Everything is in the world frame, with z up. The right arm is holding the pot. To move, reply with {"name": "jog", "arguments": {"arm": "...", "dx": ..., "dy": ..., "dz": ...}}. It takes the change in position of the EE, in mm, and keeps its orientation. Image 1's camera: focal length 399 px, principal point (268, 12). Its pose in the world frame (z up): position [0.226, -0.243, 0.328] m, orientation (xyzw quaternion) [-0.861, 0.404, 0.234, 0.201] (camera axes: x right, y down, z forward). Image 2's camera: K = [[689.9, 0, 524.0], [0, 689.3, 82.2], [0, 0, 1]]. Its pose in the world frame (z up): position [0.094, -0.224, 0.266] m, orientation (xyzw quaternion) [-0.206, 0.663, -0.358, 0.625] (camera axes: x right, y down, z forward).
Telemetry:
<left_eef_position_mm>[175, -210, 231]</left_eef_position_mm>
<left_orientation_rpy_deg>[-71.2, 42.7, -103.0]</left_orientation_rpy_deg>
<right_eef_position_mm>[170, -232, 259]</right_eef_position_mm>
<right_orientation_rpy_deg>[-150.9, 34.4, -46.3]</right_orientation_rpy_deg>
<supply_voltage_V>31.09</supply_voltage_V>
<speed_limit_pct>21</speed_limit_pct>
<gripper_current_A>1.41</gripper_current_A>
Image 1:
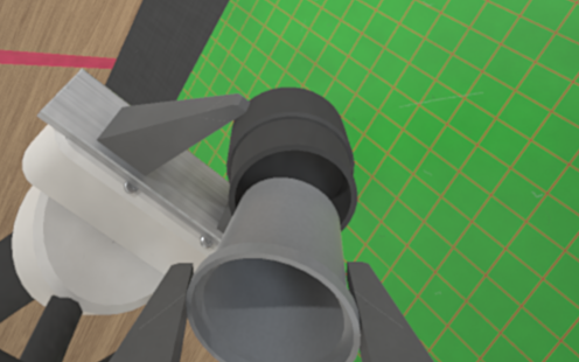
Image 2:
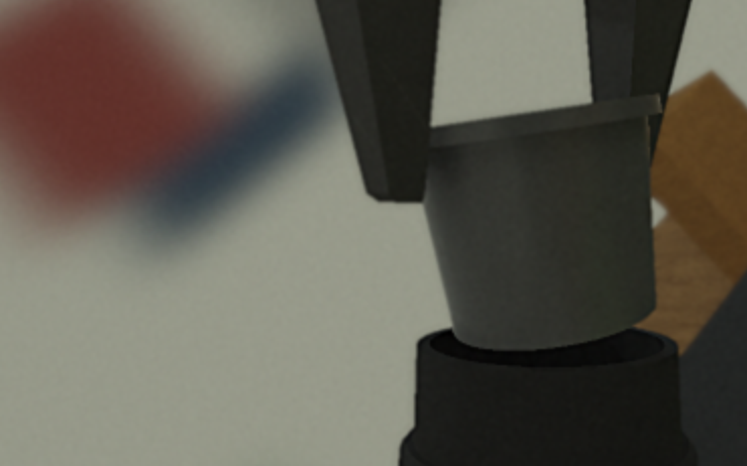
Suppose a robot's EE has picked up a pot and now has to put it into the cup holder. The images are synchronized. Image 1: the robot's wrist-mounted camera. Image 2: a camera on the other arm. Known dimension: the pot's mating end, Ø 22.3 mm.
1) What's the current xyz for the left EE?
[175, -210, 231]
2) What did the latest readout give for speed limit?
21%
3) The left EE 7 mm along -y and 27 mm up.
{"name": "jog", "arguments": {"arm": "left", "dx": 0, "dy": -7, "dz": 27}}
